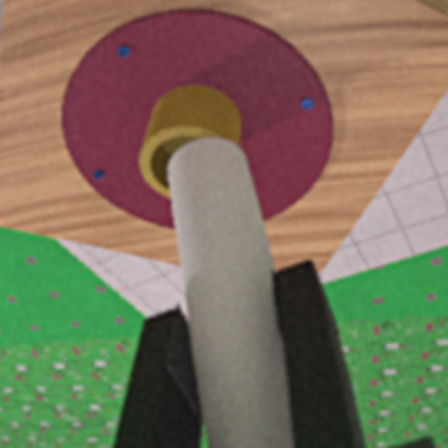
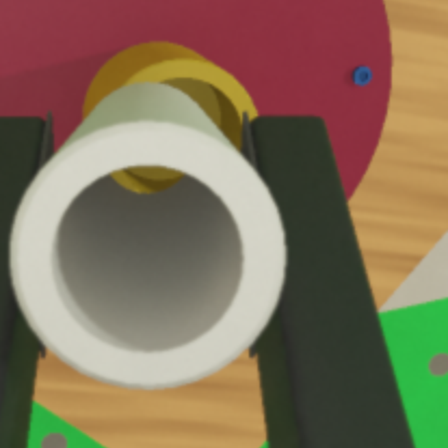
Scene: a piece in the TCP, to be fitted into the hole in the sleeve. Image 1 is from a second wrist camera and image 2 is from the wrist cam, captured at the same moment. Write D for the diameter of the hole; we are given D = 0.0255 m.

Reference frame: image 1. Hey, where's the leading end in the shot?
(207, 168)
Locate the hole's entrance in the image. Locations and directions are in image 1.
(188, 166)
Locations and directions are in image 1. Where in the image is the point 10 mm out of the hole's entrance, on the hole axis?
(184, 186)
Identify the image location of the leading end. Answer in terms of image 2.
(147, 148)
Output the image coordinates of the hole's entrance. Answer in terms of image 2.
(180, 141)
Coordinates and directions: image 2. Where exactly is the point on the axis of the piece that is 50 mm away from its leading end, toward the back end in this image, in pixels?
(147, 181)
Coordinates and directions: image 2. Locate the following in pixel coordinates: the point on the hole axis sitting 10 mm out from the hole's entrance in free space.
(191, 153)
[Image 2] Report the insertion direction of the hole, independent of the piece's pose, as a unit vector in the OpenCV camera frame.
[-0.17, -0.27, 0.95]
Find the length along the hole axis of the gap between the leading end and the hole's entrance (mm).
4 mm
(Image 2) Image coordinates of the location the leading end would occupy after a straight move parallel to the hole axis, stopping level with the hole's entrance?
(143, 143)
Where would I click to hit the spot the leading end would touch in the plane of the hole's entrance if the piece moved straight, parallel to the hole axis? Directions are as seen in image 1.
(208, 160)
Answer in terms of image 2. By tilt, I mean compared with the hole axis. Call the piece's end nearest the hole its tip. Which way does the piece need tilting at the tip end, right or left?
Left
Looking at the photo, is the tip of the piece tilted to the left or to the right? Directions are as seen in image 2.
To the right.
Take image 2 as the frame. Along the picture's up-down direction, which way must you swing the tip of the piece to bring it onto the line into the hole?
Upward
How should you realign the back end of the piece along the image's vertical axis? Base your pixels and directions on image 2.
Tilt it down
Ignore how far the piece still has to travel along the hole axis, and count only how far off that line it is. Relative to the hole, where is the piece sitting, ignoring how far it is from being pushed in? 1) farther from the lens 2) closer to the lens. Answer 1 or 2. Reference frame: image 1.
2
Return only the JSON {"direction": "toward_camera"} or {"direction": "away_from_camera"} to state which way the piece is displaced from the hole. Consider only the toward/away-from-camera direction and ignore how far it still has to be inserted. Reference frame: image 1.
{"direction": "toward_camera"}
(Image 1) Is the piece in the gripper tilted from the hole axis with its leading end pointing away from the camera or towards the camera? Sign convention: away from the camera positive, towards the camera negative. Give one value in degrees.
-2
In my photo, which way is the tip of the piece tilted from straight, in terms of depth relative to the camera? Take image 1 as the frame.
Toward the camera
